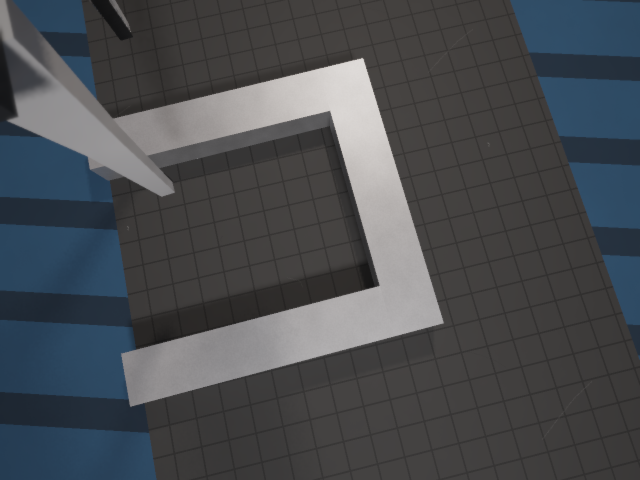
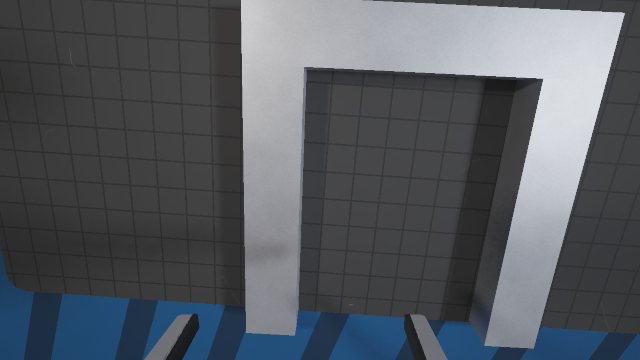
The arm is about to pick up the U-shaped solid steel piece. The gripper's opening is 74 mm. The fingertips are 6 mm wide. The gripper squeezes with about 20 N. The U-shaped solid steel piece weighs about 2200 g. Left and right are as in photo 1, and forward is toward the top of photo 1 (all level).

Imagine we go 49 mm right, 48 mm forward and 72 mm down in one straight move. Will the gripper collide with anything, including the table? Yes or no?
No
